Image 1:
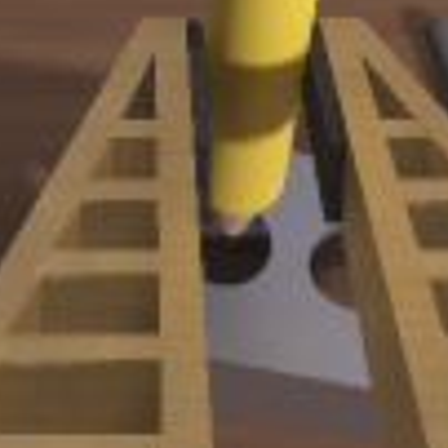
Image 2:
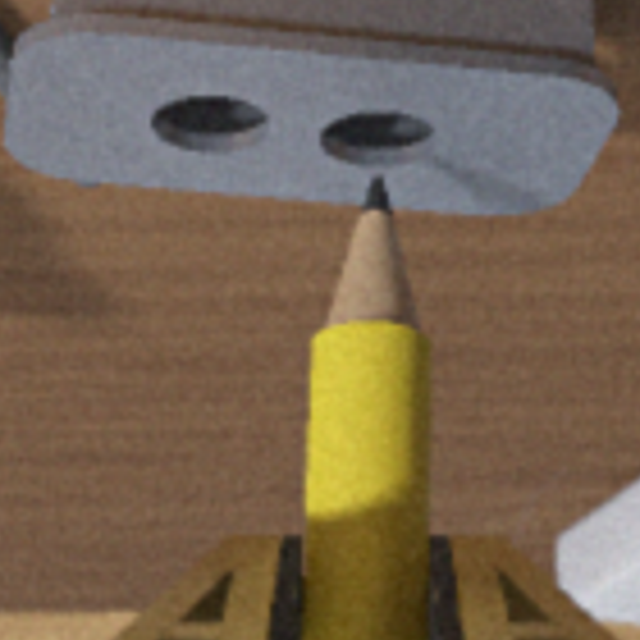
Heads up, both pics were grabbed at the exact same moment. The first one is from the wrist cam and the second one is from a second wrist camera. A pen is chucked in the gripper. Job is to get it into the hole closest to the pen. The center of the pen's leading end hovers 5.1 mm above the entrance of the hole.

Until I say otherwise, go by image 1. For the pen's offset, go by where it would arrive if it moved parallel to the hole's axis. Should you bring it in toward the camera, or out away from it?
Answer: Out away from it
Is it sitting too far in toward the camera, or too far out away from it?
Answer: Too far in toward the camera
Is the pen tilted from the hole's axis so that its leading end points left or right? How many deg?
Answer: Left, 2 deg
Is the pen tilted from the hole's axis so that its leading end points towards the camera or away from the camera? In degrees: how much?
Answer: Towards, 2 deg
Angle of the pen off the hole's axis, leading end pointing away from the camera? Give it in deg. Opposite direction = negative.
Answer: -2
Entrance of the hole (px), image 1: (226, 243)
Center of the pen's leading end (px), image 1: (229, 239)
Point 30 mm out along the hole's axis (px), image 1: (235, 126)
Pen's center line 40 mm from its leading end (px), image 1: (253, 64)
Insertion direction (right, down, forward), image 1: [0.00, 0.64, 0.77]
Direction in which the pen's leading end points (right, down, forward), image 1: [-0.03, 0.66, 0.75]
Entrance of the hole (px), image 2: (379, 140)
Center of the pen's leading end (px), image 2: (377, 178)
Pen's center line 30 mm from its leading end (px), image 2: (368, 488)
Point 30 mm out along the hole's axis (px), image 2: (380, 436)
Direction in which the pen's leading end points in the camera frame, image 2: [0.03, -0.84, 0.54]
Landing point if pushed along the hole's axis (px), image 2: (377, 130)
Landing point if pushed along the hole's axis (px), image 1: (228, 257)
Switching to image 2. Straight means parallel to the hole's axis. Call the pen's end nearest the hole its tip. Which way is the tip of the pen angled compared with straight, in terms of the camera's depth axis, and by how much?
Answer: Toward the camera, 2°
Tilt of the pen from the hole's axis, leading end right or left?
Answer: Right
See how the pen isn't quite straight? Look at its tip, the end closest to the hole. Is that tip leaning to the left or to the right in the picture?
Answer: Right
